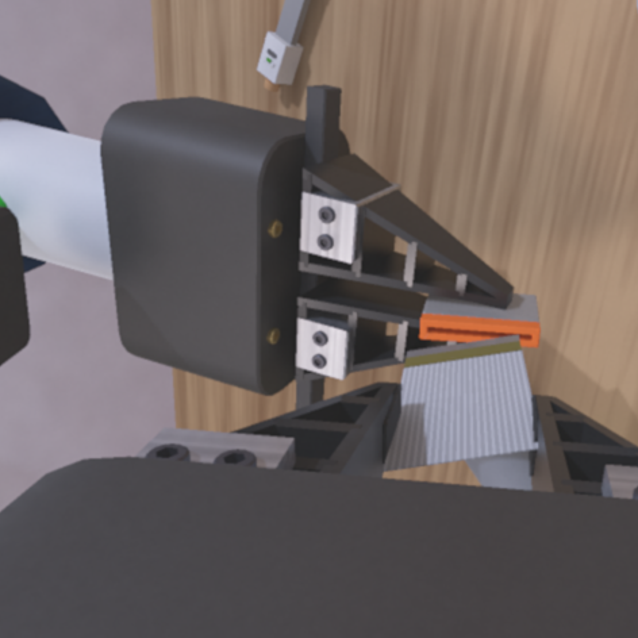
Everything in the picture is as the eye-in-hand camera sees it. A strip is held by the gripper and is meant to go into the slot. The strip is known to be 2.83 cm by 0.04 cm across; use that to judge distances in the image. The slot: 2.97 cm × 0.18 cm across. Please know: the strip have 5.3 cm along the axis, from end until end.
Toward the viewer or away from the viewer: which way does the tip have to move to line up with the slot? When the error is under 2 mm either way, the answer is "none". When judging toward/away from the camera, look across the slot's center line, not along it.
away
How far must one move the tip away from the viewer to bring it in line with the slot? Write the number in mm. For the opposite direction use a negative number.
5.5
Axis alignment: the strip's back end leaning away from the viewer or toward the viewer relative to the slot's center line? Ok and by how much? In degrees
toward, 3°
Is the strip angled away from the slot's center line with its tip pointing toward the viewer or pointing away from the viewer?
away
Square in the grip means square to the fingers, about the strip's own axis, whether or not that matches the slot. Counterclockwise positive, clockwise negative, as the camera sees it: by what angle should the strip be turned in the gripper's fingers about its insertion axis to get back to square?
-13°
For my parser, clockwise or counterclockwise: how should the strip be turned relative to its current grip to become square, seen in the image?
clockwise
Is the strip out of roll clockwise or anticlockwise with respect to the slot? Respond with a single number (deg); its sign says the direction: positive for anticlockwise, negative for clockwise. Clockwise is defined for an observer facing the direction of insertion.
13
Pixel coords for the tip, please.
(463, 343)
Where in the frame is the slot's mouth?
(480, 334)
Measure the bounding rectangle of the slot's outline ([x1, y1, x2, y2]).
[427, 327, 532, 341]
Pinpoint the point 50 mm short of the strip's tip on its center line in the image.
(463, 449)
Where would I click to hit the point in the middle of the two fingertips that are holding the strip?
(465, 407)
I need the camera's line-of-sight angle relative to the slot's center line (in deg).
24°
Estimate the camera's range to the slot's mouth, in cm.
18.3 cm
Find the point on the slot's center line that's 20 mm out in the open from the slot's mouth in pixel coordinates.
(477, 366)
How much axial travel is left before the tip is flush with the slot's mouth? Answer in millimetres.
19.2 mm
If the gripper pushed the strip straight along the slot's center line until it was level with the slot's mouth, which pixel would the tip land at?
(466, 314)
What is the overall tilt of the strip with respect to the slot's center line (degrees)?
4°
